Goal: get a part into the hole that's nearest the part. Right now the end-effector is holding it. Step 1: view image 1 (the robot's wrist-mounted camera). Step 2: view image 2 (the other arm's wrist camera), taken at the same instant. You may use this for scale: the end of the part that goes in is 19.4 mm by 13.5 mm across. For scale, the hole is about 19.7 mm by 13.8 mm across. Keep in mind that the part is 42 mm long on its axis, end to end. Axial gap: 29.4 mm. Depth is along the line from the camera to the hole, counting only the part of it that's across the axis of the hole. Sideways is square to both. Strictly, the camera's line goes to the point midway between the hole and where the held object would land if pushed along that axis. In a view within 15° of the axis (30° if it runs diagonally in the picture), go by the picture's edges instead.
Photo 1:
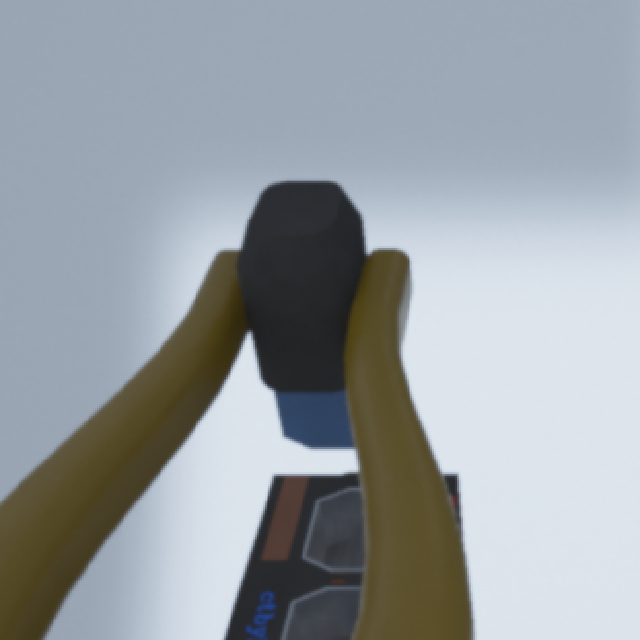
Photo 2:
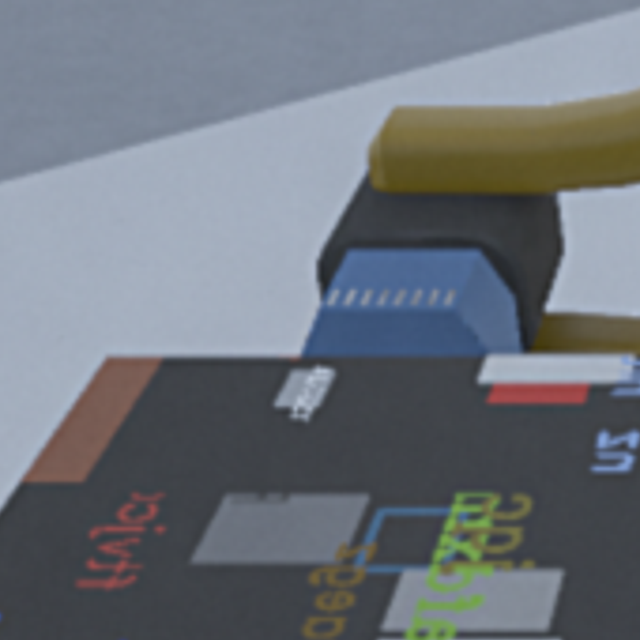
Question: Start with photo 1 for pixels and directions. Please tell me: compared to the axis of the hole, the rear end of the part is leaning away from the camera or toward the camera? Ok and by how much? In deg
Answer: 0°
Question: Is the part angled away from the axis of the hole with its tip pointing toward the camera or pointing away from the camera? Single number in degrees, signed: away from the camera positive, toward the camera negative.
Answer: 0
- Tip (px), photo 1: [329, 411]
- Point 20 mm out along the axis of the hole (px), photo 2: [376, 415]
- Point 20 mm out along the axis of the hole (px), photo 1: [336, 451]
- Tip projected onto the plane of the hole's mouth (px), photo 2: [324, 529]
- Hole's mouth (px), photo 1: [348, 528]
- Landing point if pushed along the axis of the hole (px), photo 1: [348, 528]
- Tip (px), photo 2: [397, 368]
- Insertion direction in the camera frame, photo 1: [0.00, 0.83, 0.56]
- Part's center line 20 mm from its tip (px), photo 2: [437, 278]
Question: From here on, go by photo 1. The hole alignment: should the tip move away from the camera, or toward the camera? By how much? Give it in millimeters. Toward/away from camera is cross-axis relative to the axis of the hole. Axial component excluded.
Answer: 0.0 mm
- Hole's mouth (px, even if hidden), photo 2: [324, 529]
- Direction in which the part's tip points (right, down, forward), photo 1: [0.00, 0.83, 0.56]
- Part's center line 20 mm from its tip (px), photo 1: [314, 319]
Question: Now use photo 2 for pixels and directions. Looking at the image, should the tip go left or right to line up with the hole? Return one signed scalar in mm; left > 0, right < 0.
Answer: 0.0
